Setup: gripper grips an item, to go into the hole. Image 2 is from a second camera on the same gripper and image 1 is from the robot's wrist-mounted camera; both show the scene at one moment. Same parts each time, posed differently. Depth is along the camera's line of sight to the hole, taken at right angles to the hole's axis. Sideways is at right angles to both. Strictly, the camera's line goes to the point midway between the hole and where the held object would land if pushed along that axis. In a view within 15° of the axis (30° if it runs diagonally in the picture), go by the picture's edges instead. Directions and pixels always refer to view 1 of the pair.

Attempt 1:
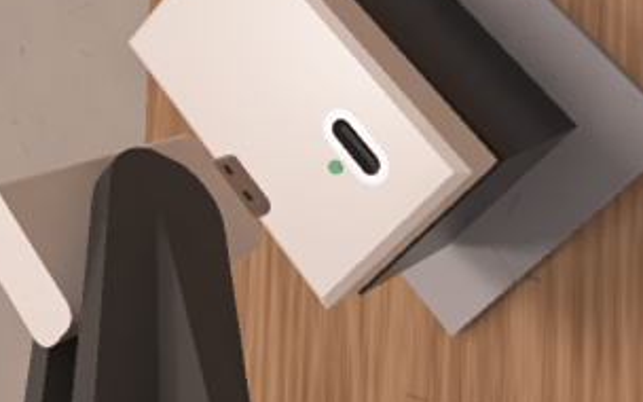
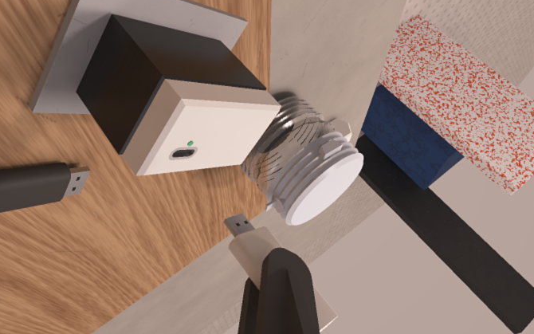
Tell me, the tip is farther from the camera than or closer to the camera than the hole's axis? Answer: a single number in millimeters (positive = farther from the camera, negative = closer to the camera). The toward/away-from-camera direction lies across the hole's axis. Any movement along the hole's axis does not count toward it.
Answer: 0
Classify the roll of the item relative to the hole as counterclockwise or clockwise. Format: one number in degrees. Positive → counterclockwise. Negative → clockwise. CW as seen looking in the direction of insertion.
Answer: 0
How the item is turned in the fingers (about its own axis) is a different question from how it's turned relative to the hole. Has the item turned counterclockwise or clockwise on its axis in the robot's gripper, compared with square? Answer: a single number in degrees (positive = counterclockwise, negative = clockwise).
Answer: 0
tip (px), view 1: (247,184)

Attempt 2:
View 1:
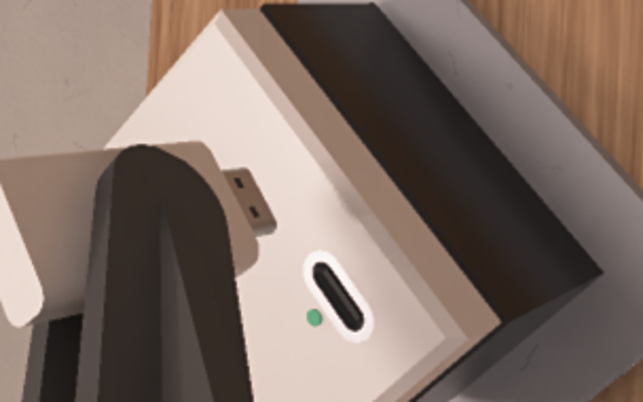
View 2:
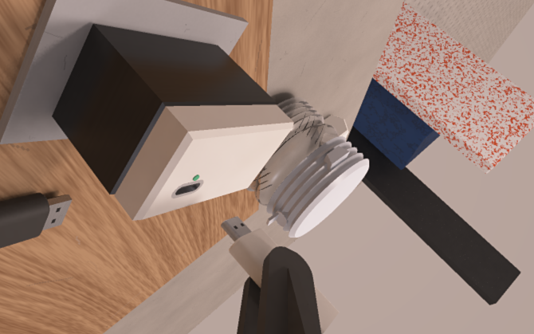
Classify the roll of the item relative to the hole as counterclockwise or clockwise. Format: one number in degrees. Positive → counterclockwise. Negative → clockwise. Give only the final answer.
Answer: -6
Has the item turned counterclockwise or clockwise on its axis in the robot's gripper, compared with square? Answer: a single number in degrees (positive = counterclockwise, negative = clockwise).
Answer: -6
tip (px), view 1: (257,200)

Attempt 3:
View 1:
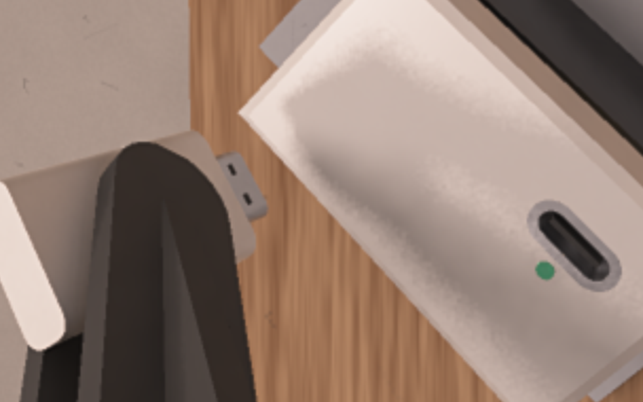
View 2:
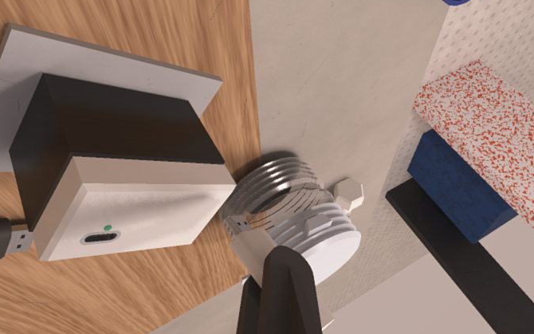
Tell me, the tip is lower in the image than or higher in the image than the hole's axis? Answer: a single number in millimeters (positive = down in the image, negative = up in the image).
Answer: -4
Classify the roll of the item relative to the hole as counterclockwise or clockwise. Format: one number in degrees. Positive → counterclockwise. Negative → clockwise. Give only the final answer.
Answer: -11
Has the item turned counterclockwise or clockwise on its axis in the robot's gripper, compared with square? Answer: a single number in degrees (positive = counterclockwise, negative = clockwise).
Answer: -11
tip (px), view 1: (247,183)

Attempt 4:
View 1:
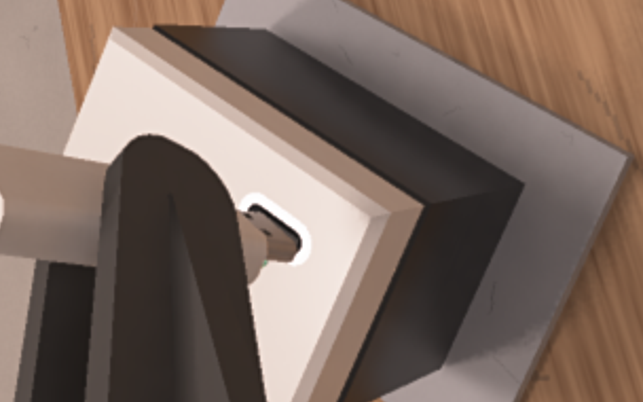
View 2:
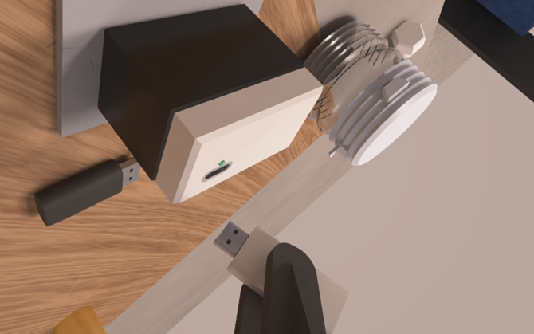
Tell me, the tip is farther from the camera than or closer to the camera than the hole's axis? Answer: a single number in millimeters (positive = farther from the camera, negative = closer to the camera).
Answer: -9
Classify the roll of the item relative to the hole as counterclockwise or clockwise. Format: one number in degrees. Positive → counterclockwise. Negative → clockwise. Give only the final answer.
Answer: +3
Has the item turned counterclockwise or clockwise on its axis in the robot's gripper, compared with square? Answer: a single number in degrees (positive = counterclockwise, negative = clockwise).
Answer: +25
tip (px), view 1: (275,238)
